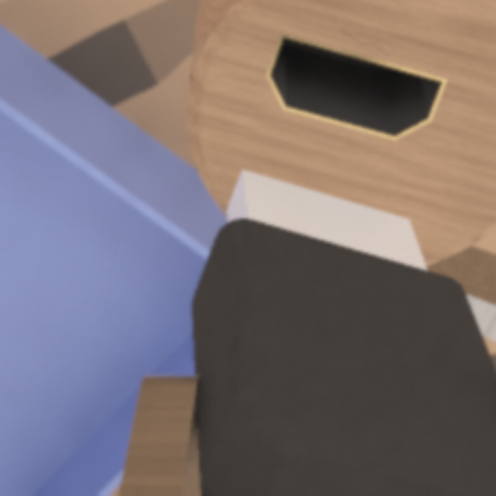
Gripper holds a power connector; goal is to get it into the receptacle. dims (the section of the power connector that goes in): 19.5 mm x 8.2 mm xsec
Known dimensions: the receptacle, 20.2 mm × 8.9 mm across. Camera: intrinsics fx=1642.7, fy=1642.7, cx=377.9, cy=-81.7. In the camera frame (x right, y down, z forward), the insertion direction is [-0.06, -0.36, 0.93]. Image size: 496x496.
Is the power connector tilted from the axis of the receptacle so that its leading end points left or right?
left
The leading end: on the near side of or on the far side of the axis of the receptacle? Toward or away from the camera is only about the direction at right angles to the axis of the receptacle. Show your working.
Leading end at (313, 227), receptacle at (352, 90)
Gap along the axis ≈ 20.7 mm
Pushed straight in, it lands at (310, 135)
Its miss has a component of 41.9 px to the far side
Scale that way ≈ 7.35 px/mm
Offset = 41.9 / 7.35 = 5.7 mm
Answer: far side
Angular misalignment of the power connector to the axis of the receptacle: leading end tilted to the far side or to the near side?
far side
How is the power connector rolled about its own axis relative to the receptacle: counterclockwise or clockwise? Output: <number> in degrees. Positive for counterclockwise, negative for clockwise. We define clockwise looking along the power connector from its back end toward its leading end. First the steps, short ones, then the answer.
Across its leading end, its midline runs from (229, 202) to (395, 251)
Matched to the receptacle, that would run from (228, 206) to (397, 247)
So it's rolled about 3° clockwise
Answer: -3
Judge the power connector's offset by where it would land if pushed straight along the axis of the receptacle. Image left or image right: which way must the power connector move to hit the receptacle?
Image right
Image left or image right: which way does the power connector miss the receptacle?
Image left
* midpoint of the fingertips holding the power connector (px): (358, 399)
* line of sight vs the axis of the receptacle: 27°
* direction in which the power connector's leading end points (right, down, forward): [-0.13, -0.24, 0.96]
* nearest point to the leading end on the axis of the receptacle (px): (360, 178)
